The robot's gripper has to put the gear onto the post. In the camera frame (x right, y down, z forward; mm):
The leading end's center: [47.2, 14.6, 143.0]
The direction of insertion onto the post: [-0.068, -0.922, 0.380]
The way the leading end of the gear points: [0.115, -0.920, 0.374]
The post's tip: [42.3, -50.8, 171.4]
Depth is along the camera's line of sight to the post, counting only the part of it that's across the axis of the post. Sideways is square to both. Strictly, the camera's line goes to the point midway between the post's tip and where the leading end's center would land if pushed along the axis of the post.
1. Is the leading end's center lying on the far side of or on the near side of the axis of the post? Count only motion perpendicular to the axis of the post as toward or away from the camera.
near side

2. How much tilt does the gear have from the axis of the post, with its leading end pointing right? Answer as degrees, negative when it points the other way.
10

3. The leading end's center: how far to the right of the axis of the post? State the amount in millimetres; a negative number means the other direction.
0
